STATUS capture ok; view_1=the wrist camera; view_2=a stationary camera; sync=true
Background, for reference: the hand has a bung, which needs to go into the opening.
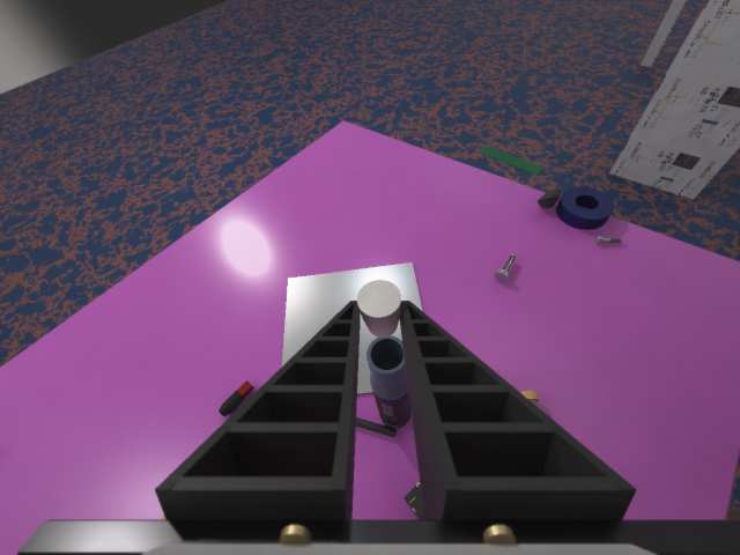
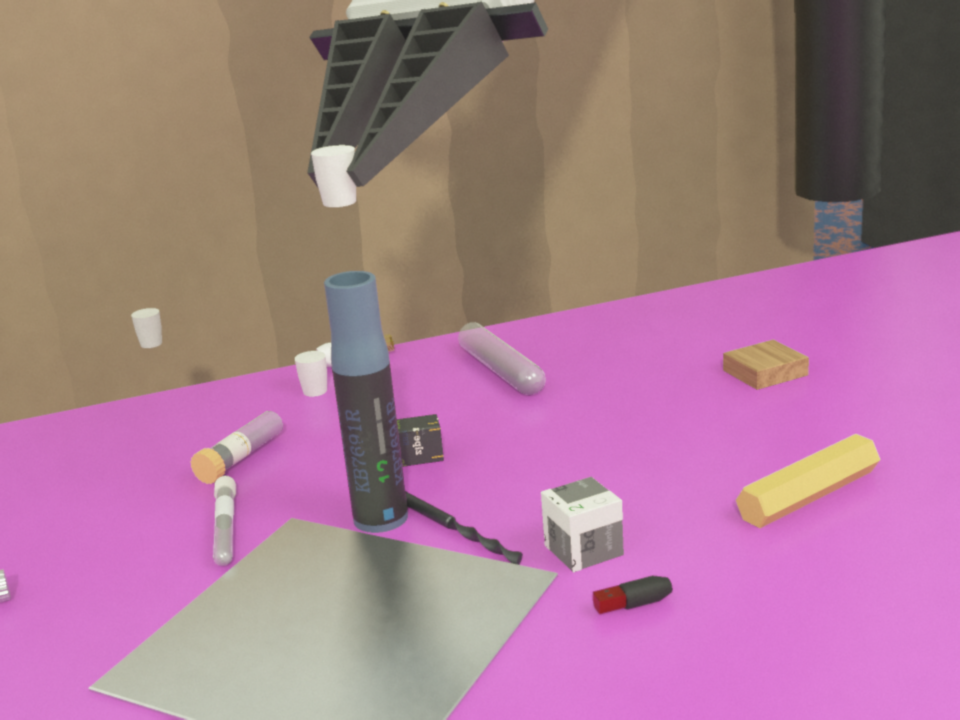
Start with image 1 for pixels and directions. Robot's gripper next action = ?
It's lined up and straight, so guide it straight in.
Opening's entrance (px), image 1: (386, 353)
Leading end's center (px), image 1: (382, 323)
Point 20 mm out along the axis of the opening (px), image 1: (384, 338)
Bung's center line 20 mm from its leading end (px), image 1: (379, 301)
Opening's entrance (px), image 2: (349, 279)
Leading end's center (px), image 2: (339, 202)
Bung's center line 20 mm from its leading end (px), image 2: (333, 157)
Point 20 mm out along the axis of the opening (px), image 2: (344, 236)
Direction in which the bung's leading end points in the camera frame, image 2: [0.08, 0.92, 0.39]
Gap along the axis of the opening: 35.7 mm
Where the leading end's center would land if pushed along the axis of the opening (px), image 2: (349, 279)
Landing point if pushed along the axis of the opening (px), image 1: (387, 353)
